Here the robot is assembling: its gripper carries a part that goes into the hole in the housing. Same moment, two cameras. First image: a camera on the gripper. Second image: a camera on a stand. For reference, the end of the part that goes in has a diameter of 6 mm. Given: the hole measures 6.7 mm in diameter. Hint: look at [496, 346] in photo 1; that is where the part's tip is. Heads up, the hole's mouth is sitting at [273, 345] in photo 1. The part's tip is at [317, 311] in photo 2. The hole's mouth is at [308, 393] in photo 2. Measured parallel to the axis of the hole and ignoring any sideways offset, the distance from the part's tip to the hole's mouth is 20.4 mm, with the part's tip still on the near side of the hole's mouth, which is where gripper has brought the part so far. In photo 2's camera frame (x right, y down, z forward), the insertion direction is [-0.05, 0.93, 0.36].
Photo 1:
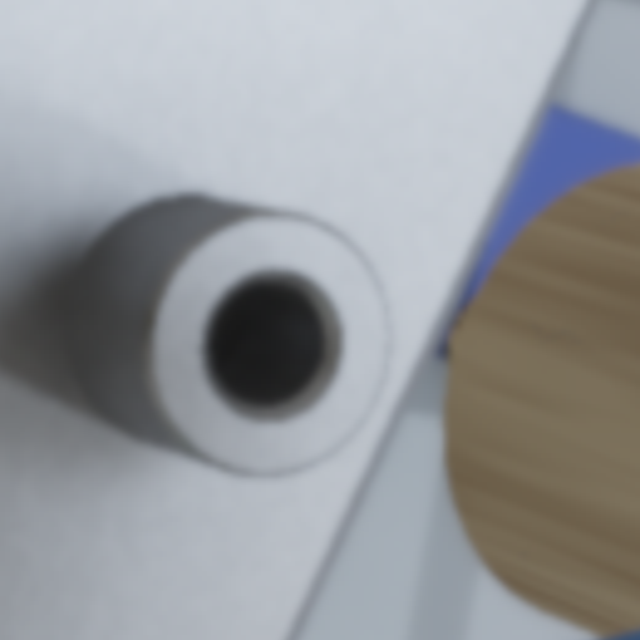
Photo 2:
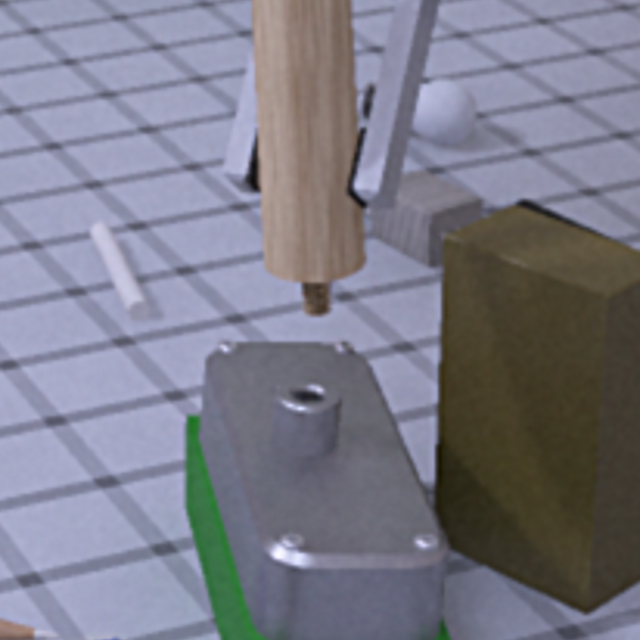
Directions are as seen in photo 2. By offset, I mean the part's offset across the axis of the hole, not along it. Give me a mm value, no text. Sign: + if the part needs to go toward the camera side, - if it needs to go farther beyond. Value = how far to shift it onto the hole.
-2.8

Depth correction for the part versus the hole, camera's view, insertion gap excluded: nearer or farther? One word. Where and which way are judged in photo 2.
farther

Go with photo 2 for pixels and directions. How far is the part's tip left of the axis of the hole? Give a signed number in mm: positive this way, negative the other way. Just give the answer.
-0.2

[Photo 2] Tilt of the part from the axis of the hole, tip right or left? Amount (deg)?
Right, 8°

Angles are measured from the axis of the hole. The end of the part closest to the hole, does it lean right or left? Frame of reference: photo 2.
It leans right.
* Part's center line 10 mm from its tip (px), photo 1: [626, 392]
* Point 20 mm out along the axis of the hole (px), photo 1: [458, 396]
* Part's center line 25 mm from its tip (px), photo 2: [311, 198]
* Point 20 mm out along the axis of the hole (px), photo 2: [317, 307]
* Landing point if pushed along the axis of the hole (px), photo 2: [308, 400]
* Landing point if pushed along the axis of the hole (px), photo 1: [304, 300]

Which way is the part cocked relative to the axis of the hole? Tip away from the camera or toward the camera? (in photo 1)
Toward

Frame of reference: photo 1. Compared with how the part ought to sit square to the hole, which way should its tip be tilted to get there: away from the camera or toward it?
Away from the camera
